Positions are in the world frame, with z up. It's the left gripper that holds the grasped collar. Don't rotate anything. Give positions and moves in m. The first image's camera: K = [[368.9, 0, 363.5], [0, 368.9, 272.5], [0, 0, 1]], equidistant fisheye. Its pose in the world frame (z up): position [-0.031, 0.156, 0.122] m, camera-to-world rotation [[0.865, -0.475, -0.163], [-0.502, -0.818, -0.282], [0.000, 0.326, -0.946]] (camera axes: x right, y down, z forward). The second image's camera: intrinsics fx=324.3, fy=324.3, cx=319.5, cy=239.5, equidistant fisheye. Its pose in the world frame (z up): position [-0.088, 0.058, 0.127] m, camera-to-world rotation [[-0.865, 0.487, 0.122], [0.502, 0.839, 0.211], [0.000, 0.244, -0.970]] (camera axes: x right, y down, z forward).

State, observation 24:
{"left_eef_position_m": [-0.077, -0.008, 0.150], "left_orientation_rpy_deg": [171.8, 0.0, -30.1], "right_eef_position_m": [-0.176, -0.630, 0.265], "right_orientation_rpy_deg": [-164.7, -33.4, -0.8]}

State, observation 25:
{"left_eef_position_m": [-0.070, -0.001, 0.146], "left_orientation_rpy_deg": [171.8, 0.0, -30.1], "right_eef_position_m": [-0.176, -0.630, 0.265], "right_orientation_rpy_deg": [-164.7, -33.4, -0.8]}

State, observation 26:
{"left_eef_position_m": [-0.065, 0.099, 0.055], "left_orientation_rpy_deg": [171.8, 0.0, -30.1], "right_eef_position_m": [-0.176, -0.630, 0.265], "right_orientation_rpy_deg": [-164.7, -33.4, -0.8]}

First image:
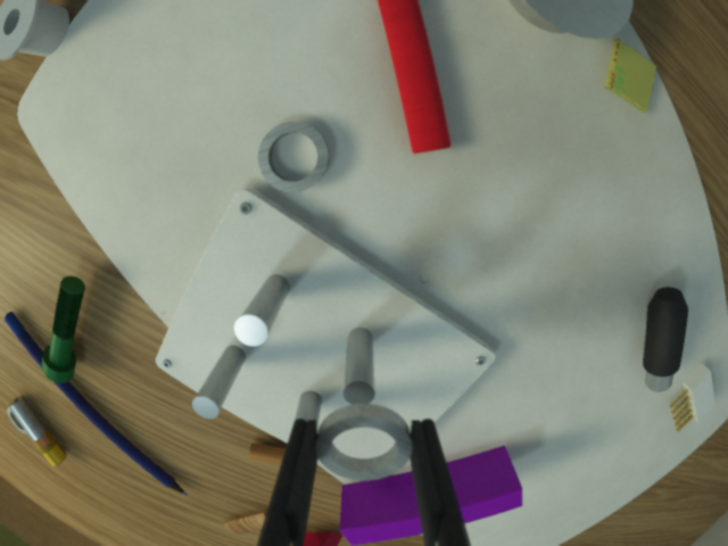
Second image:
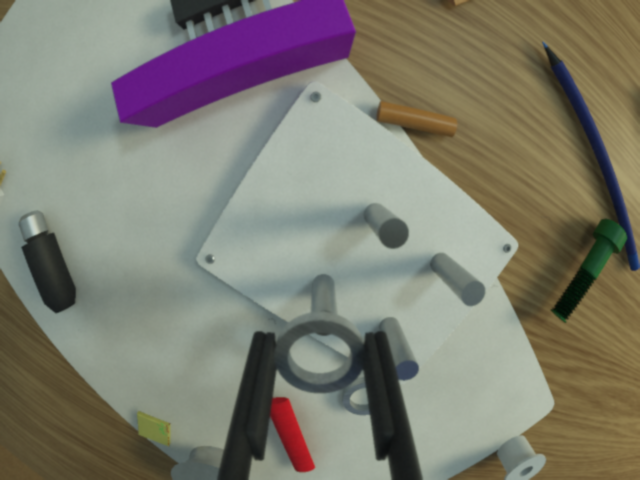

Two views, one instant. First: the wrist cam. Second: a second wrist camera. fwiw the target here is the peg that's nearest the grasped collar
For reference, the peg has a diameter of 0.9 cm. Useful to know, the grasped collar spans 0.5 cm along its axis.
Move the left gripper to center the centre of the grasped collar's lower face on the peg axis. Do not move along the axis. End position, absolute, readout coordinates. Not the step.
[-0.066, 0.101, 0.055]
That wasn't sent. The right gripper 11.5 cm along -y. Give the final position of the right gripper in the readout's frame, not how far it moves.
[-0.176, -0.745, 0.265]
